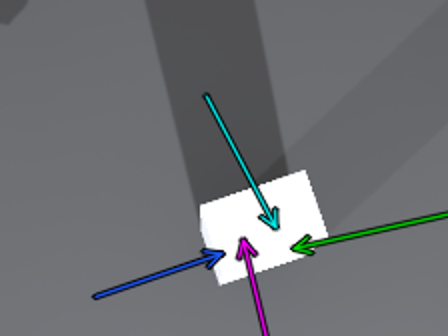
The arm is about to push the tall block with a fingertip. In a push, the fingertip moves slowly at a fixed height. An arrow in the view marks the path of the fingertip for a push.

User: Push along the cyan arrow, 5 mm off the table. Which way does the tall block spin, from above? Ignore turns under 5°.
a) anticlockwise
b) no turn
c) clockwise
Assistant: c
